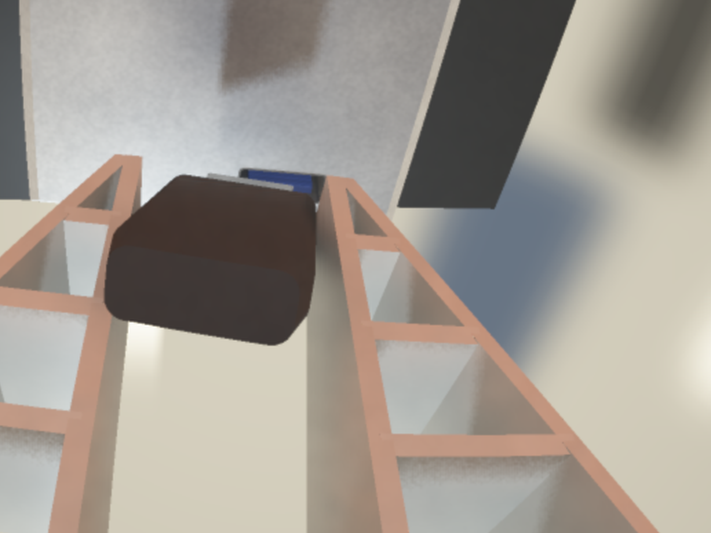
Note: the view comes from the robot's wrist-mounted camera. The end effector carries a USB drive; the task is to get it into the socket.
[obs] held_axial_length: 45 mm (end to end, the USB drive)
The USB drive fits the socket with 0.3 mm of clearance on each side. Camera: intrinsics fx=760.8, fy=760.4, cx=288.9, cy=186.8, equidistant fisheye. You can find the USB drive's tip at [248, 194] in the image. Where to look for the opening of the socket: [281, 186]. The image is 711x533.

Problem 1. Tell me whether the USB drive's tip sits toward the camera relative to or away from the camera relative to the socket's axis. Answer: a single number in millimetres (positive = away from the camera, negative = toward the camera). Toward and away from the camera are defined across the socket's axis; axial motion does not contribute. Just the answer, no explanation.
-3.6

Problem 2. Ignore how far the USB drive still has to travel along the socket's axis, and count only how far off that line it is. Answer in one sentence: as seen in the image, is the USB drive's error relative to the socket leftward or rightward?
Its error is leftward.

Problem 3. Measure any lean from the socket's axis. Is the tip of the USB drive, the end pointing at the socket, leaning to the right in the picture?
Yes

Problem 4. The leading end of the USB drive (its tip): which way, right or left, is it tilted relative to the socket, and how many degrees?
Right, 4.4°

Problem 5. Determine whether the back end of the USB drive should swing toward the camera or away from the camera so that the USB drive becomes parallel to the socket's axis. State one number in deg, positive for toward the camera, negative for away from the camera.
-29.6
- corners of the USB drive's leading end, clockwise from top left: [208, 172], [293, 185], [288, 216], [204, 203]
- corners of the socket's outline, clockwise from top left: [241, 168], [326, 176], [319, 202], [237, 195]
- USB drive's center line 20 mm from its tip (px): [232, 227]
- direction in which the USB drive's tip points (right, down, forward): [0.04, -0.18, 0.98]
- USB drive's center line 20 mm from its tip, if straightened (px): [251, 302]
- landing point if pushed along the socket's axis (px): [248, 168]
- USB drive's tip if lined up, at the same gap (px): [283, 212]
